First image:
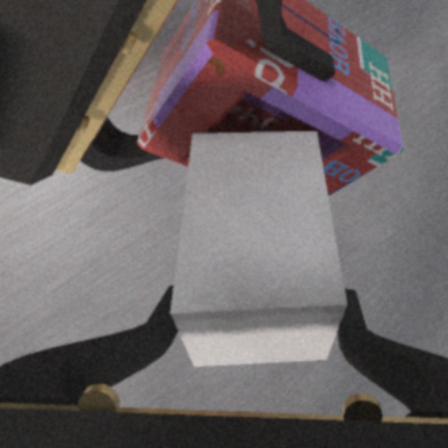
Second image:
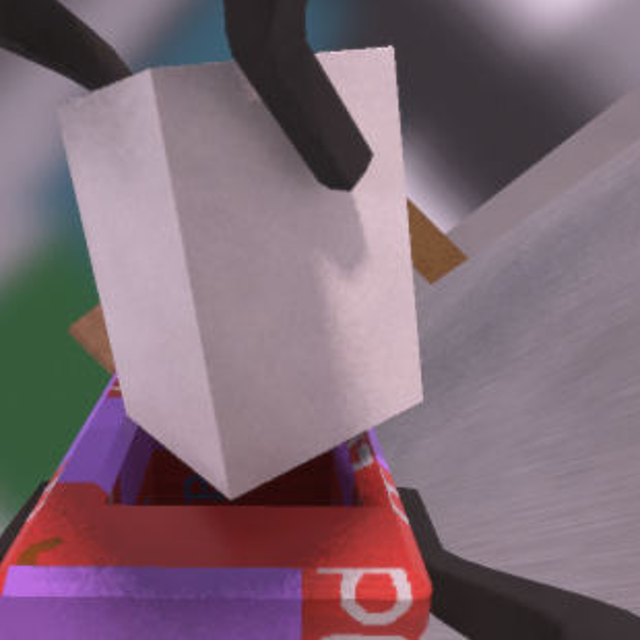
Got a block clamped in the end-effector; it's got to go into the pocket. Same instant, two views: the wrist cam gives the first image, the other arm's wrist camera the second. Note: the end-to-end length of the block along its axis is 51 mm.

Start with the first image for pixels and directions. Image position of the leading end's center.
(256, 173)
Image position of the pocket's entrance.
(264, 154)
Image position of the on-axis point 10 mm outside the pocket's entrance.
(262, 181)
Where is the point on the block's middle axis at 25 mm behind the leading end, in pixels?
(257, 242)
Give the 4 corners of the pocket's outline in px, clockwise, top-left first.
(246, 97), (346, 149), (277, 196), (187, 160)
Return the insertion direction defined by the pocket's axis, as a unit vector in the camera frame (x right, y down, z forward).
[0.03, -0.82, 0.57]
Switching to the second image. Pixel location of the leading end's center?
(266, 409)
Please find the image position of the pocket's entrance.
(238, 433)
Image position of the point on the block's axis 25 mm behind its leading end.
(242, 259)
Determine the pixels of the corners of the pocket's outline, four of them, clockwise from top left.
(149, 387), (335, 389), (364, 498), (102, 496)
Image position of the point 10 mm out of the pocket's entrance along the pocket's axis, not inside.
(238, 376)
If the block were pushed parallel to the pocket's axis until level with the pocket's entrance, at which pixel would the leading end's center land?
(266, 433)
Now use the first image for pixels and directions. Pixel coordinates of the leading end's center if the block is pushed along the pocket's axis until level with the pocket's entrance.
(256, 161)
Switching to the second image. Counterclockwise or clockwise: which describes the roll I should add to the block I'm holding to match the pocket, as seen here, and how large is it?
Clockwise, 34°.
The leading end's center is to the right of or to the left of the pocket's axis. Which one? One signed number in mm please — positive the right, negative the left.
+5
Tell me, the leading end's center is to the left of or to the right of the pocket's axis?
Right
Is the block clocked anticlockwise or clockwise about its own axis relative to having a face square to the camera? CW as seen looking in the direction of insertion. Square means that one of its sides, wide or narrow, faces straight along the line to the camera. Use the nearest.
Anticlockwise
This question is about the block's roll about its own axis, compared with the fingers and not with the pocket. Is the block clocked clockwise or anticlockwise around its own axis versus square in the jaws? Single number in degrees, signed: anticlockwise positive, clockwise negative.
-3
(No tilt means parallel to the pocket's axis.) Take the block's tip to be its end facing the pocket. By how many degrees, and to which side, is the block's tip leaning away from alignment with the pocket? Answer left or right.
9 degrees, right
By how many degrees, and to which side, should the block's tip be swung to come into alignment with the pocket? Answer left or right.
9 degrees, left
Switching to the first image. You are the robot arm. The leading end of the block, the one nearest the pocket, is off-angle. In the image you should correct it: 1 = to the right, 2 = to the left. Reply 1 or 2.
1
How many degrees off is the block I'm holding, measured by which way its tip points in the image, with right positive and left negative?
-5°
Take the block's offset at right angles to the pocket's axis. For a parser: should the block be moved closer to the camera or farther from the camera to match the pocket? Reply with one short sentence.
It should be moved closer to the camera.
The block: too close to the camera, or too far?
Too far
